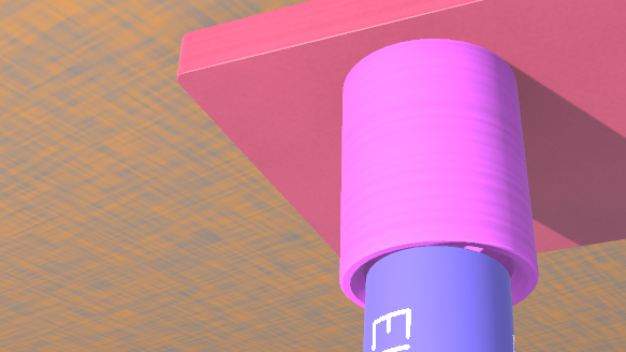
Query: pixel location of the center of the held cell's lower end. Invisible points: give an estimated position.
(437, 280)
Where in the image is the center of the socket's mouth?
(438, 284)
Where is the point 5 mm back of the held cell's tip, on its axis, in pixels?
(438, 311)
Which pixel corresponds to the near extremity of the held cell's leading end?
(436, 243)
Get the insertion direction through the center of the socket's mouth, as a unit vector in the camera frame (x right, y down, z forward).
[0.01, -0.80, 0.60]
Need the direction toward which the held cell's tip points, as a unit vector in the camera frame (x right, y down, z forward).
[0.04, -0.76, 0.65]
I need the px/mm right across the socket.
6.5
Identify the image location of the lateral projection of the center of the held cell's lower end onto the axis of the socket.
(439, 300)
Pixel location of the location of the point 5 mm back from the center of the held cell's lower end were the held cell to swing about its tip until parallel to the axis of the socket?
(439, 312)
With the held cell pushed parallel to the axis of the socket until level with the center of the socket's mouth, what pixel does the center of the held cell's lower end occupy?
(437, 263)
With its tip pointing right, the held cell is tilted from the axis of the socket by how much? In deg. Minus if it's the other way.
2
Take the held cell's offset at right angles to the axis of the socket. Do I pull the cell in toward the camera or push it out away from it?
Push it out away from the camera, 7 mm.
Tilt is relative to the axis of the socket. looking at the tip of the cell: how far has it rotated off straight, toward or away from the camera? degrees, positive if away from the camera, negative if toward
+4°
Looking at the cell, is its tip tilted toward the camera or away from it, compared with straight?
away
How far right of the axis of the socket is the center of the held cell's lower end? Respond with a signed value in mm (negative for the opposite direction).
0
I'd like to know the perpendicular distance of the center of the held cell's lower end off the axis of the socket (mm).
7
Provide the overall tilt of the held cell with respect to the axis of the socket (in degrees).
4
